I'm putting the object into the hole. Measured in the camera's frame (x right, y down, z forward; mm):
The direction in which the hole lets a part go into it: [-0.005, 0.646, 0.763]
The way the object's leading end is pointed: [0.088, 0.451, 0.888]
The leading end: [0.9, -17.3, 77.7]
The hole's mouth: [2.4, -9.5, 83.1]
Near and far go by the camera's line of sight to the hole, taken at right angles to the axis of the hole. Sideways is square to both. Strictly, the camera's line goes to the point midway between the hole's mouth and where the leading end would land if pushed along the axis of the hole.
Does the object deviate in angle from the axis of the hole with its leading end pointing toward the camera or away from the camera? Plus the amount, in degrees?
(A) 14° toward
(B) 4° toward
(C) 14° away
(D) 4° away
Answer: C

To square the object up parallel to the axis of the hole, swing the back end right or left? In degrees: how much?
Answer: Right, 5°

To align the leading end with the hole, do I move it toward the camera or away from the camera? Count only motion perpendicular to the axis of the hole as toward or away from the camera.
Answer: Toward

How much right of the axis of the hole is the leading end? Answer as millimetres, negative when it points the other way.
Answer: -2
